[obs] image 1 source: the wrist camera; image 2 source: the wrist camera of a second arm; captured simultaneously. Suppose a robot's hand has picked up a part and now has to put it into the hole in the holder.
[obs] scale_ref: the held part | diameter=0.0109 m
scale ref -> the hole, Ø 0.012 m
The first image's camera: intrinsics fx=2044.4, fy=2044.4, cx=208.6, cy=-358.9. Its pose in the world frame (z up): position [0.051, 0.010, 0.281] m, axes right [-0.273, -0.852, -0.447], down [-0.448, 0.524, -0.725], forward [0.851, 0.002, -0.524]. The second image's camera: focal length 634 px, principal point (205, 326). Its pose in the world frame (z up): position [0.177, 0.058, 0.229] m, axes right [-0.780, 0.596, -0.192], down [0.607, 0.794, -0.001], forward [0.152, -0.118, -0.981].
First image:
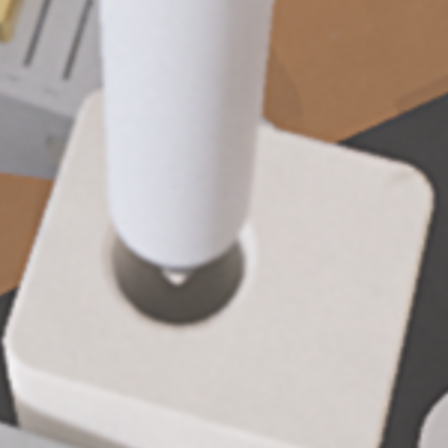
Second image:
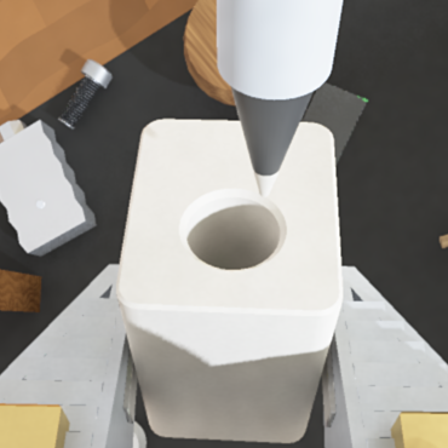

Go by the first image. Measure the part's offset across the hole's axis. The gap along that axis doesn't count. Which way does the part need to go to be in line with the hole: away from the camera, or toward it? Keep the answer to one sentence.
It needs to go away from the camera.
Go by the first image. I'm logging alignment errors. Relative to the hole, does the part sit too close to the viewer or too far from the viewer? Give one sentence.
It sits too close to the viewer.
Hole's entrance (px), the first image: (179, 254)
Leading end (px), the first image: (177, 275)
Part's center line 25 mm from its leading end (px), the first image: (181, 160)
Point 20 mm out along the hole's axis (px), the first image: (182, 166)
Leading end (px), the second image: (264, 193)
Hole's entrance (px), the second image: (233, 228)
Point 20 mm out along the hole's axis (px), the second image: (235, 95)
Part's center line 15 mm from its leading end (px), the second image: (272, 87)
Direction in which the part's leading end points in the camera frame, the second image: [0.02, 0.52, 0.85]
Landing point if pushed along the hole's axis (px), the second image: (261, 224)
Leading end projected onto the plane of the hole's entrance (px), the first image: (177, 296)
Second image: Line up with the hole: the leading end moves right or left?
Left
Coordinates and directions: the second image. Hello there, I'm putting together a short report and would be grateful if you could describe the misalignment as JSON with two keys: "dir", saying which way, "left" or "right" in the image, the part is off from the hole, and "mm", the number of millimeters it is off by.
{"dir": "right", "mm": 4}
